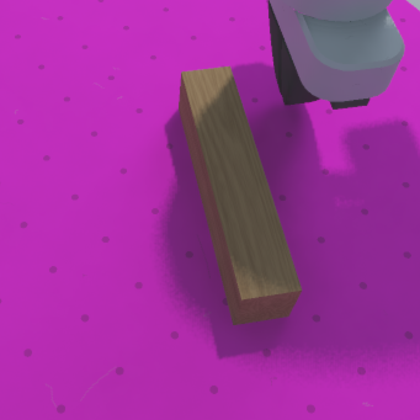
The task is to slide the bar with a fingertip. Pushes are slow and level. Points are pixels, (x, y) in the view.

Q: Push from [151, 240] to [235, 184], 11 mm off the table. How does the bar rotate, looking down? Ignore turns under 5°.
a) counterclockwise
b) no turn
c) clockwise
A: b
